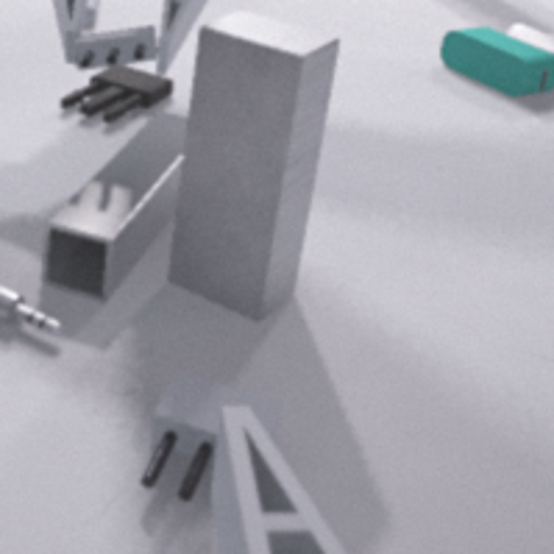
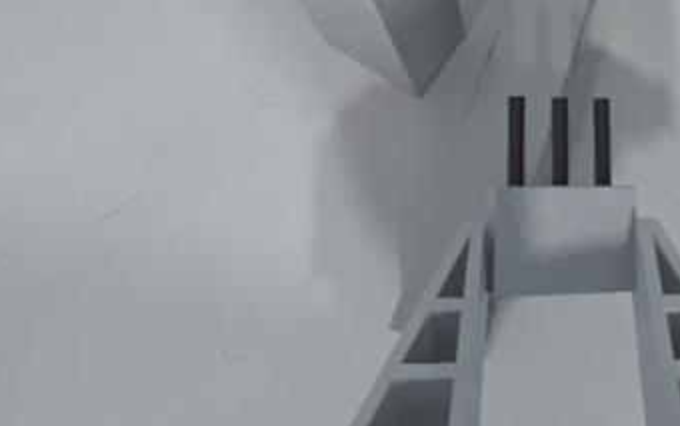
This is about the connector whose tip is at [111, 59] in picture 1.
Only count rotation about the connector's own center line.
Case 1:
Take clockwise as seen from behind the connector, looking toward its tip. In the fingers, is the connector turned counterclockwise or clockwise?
Clockwise
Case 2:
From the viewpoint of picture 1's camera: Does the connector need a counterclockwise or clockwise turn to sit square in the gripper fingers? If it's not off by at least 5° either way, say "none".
Clockwise
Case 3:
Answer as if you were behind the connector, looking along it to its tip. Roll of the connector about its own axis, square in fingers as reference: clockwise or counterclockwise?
Clockwise
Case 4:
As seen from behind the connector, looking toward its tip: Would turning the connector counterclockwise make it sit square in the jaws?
Yes
